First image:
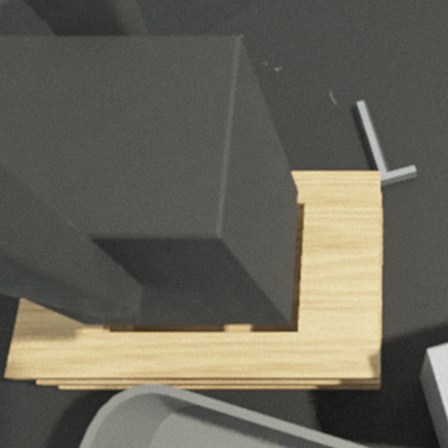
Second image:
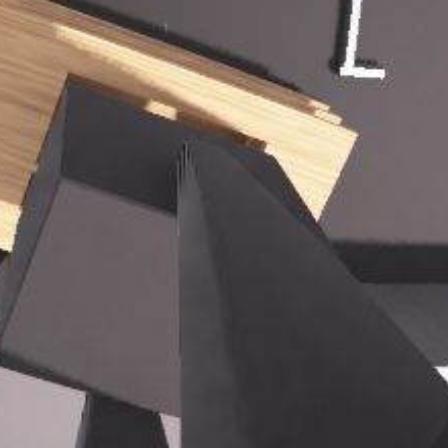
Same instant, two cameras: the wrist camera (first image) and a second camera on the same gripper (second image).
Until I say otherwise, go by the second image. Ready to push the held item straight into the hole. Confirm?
Yes. It's lined up and straight, so guide it straight in.
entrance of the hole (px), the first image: (207, 265)
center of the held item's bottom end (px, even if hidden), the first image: (196, 256)
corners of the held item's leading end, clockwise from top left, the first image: (110, 193), (296, 193), (289, 323), (89, 323)
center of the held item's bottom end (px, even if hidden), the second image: (144, 190)
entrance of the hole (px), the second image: (142, 176)
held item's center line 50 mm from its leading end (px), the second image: (161, 281)
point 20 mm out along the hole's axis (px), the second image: (148, 205)
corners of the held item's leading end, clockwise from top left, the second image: (69, 84), (270, 156), (211, 284), (19, 222)
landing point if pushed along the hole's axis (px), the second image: (142, 177)
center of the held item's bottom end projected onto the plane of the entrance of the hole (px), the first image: (206, 266)

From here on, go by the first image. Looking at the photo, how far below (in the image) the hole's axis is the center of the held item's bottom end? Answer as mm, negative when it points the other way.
+0.2
